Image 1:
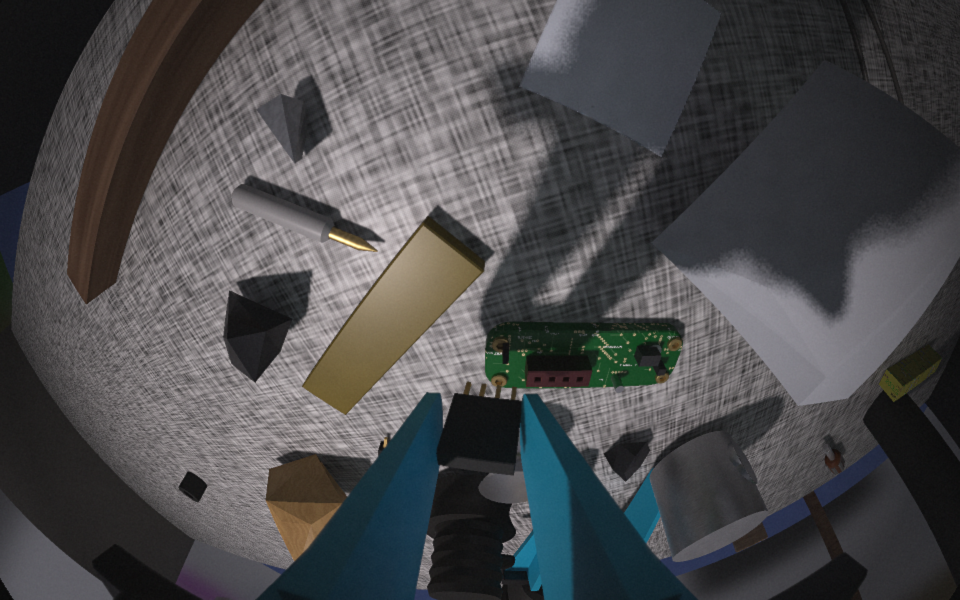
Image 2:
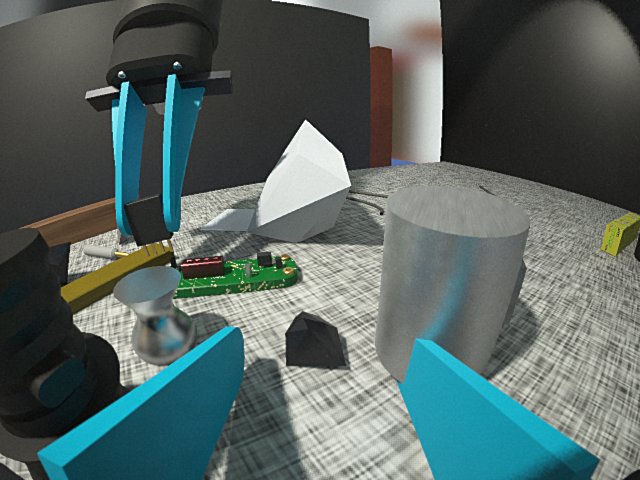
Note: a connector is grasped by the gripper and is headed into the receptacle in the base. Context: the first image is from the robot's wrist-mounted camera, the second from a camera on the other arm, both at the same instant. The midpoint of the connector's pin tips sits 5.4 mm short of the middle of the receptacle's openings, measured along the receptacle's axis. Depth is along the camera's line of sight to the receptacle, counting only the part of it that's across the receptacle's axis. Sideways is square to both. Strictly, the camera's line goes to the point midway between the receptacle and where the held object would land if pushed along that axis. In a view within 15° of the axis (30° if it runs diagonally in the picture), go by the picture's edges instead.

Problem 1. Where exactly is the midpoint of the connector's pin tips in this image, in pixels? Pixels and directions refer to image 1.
(491, 386)
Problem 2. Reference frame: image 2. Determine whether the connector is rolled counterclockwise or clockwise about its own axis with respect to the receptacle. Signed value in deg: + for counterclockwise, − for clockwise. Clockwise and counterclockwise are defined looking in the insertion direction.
0.0
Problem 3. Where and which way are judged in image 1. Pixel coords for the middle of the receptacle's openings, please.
(559, 379)
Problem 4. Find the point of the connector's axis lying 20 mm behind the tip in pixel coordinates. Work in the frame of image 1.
(482, 432)
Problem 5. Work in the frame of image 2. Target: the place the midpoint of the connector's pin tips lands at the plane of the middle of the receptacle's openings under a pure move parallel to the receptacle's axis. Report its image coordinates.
(162, 262)
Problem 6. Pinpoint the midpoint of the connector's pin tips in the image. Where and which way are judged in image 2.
(160, 253)
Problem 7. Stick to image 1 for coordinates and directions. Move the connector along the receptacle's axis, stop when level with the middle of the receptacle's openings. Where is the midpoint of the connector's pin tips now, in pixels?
(491, 375)
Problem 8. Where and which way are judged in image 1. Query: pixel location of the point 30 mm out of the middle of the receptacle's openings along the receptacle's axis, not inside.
(572, 448)
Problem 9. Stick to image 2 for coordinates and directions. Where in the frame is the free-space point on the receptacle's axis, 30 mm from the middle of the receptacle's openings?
(192, 207)
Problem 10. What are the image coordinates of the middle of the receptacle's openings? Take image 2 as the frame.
(201, 260)
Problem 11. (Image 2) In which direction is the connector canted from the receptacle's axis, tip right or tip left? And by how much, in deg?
6.8 deg right
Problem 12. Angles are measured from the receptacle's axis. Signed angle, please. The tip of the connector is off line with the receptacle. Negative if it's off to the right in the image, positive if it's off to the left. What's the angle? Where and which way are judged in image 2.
-6.8°
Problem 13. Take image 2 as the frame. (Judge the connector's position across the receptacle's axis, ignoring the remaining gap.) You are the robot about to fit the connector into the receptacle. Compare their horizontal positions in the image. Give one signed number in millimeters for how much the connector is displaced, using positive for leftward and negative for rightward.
+22.3 mm
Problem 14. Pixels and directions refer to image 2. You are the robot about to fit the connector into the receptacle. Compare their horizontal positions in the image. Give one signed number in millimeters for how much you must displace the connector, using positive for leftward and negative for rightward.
-22.3 mm
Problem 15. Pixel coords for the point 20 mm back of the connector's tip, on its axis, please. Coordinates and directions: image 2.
(148, 220)
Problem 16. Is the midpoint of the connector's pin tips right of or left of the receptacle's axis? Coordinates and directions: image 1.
Left
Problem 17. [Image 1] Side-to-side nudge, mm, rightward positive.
23.3 mm
